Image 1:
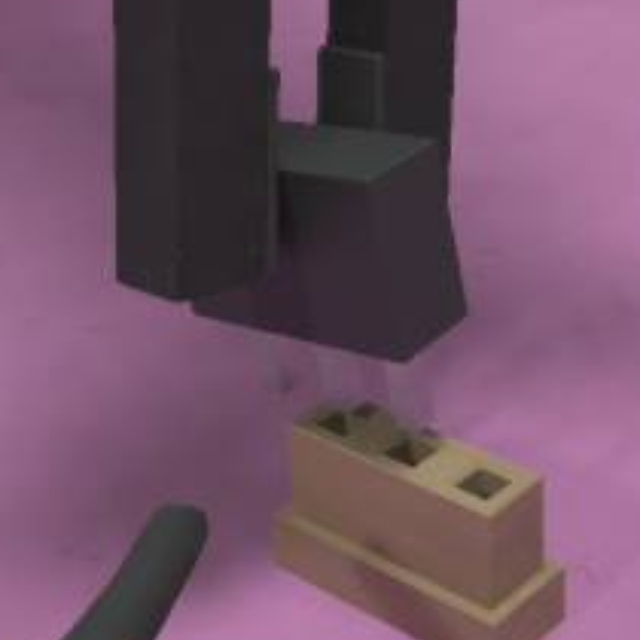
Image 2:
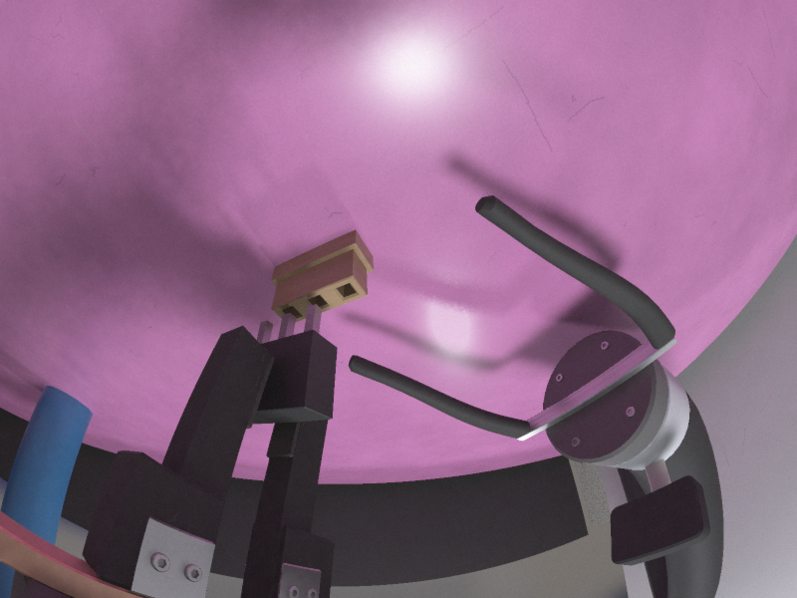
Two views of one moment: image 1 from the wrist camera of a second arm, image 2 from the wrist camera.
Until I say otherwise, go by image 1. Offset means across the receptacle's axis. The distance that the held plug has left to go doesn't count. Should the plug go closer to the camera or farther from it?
Closer

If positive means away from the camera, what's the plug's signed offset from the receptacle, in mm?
+8.8 mm

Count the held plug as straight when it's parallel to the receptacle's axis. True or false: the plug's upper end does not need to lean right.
false

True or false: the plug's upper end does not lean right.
true

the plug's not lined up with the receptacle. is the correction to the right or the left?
to the right

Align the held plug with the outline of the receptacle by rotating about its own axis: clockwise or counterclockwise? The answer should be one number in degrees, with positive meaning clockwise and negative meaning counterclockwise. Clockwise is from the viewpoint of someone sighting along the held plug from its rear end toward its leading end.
2.3

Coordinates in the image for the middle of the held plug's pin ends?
(347, 404)

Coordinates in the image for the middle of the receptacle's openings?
(410, 447)

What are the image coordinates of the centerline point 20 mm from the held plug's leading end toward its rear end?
(317, 271)

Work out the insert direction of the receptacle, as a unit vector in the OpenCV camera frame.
[0.00, 0.91, 0.41]

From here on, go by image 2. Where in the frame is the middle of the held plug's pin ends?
(289, 316)

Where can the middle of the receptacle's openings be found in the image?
(317, 303)

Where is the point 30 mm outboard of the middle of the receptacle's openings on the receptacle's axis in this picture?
(310, 377)

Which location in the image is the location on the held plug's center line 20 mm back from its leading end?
(280, 366)

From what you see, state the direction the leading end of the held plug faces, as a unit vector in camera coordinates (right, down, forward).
[-0.02, -0.81, 0.59]

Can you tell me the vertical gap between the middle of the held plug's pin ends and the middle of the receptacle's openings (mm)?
1.9 mm

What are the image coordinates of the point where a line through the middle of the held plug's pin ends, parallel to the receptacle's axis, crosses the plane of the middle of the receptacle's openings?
(290, 312)

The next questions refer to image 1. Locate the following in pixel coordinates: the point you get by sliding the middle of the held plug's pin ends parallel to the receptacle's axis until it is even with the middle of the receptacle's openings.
(348, 416)

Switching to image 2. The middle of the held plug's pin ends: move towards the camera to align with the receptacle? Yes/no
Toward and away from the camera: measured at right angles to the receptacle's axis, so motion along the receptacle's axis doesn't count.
Yes

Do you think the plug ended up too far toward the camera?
No
